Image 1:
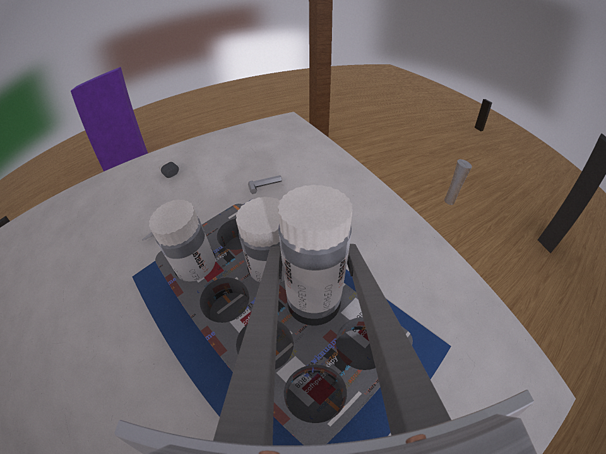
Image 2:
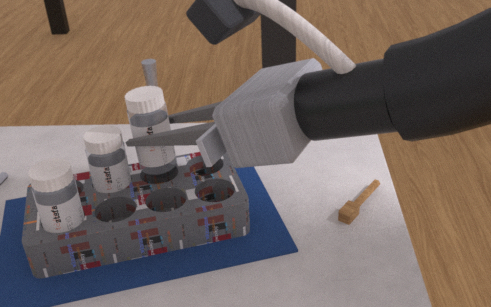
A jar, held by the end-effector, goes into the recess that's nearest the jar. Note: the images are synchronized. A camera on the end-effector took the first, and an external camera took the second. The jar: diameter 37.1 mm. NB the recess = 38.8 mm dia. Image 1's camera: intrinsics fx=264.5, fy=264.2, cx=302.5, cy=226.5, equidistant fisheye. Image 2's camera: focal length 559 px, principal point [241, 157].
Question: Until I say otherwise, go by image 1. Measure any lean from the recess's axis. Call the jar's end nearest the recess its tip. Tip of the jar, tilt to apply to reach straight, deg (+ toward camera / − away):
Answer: -4°
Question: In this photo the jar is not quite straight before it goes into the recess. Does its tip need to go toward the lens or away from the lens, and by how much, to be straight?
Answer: Away from the lens, 4°
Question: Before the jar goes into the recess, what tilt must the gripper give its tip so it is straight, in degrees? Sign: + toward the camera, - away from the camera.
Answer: -4°
